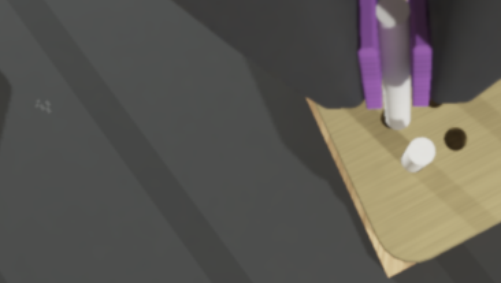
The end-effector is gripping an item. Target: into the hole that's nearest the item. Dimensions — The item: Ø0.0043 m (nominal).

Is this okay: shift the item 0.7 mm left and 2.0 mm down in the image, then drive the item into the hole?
Not yet. That move goes the wrong way. Tilt the item's upper end 3° right and 12° down in the image, pivoting on its leading end. Shift the item 0.7 mm left and 2.0 mm up in the image. Then push it straight in.
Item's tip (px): (398, 118)
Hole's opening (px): (392, 116)
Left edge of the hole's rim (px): (380, 116)
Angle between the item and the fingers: 0°
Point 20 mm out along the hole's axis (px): (394, 103)
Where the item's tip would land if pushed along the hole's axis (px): (395, 127)
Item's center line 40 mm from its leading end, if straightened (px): (407, 81)
